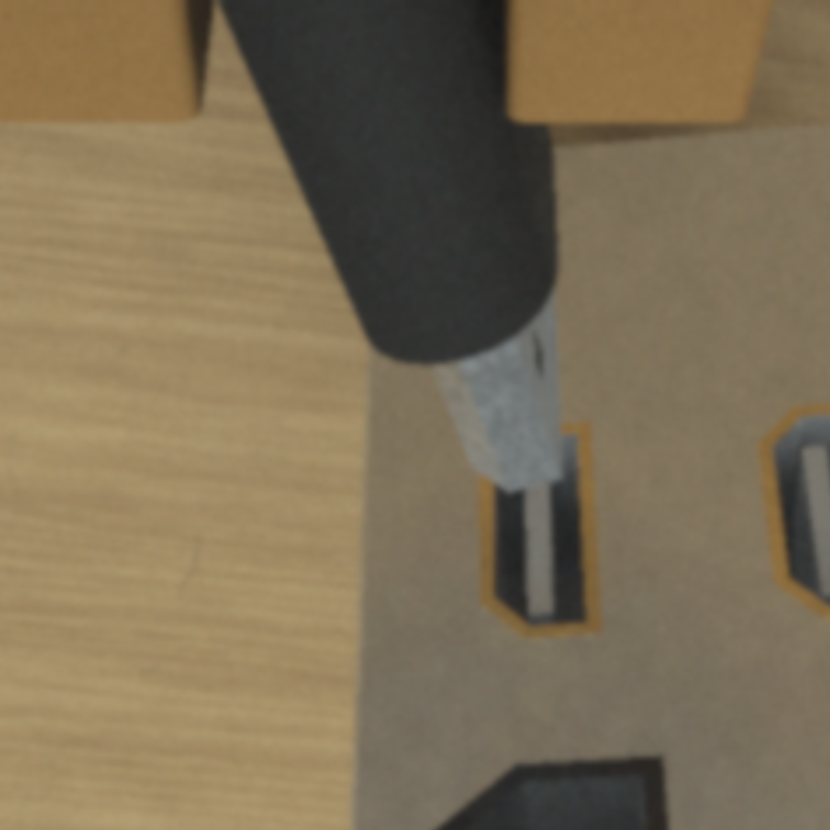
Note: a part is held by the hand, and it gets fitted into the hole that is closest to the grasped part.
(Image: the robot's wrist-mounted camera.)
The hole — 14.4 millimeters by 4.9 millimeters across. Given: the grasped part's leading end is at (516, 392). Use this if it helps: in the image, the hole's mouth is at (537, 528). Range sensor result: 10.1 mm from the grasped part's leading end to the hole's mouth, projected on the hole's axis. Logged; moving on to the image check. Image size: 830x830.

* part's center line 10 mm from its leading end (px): (456, 224)
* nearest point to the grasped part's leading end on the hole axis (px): (526, 382)
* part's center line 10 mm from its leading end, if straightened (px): (502, 215)
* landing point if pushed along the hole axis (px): (528, 538)
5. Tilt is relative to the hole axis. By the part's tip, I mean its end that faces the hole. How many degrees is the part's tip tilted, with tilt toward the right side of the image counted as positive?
12°
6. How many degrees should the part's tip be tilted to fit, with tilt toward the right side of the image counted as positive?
-12°
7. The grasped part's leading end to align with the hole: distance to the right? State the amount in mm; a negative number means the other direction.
0.5
